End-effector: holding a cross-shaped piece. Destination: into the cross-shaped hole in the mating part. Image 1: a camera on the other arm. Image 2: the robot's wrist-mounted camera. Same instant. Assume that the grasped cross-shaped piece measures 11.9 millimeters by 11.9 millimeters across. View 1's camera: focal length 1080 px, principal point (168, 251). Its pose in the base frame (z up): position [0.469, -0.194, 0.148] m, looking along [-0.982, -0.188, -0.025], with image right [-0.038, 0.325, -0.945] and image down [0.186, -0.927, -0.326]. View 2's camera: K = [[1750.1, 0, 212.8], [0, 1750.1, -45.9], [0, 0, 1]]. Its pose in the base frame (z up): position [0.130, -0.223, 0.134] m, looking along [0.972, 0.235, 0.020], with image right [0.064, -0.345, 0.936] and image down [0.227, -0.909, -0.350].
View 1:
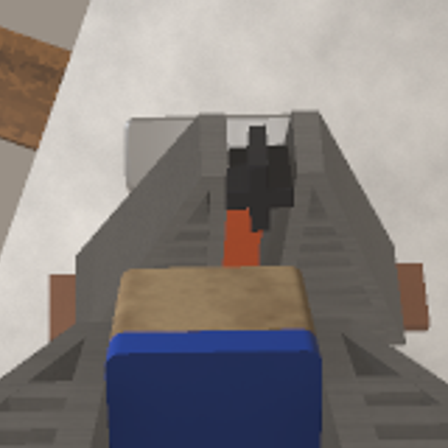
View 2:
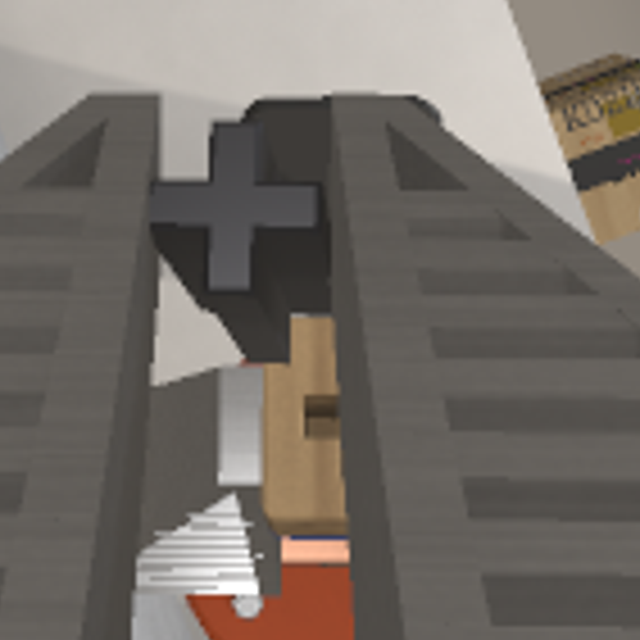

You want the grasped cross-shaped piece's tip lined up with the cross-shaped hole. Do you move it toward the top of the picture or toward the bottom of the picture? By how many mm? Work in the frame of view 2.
2.2 mm down
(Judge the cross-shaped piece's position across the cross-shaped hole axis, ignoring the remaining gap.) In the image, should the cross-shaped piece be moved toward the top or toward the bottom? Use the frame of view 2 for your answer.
Bottom
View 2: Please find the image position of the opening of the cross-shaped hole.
(361, 416)
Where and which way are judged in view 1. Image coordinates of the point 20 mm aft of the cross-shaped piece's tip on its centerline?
(258, 172)
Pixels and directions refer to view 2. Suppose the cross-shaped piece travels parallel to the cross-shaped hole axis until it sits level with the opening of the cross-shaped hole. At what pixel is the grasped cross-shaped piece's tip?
(285, 397)
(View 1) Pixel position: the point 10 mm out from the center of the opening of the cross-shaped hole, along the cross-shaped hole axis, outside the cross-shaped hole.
(212, 316)
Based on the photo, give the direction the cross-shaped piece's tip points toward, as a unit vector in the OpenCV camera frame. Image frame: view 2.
[0.10, 0.35, 0.93]
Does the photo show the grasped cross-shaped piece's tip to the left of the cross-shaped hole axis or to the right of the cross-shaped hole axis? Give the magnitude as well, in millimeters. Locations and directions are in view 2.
8.5 mm left
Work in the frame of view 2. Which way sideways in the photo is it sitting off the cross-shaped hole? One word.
left
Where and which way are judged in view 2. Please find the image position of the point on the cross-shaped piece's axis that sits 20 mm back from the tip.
(252, 250)
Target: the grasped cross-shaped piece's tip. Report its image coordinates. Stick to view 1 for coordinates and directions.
(259, 199)
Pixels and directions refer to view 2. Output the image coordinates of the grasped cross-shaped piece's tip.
(271, 293)
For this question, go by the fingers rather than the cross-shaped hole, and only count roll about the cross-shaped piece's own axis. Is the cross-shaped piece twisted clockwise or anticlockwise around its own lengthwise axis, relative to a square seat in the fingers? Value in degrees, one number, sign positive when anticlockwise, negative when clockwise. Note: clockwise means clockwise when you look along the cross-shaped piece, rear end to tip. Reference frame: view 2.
-2
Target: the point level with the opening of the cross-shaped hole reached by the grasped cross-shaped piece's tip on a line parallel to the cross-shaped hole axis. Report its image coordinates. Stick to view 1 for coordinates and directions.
(280, 332)
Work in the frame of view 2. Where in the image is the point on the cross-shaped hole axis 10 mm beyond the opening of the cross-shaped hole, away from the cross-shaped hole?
(363, 402)
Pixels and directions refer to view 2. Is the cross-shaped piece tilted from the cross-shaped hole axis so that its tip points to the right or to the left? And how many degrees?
3 deg right
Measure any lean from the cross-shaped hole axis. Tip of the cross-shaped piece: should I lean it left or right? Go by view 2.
Left.
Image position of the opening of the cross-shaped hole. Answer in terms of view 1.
(212, 348)
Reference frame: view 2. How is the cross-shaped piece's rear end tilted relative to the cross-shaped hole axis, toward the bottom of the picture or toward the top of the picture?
down
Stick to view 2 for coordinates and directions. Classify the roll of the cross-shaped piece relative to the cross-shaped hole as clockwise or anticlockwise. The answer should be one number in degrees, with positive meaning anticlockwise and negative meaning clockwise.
-2
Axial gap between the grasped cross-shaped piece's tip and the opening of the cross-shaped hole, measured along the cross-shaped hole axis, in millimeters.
54.2 mm
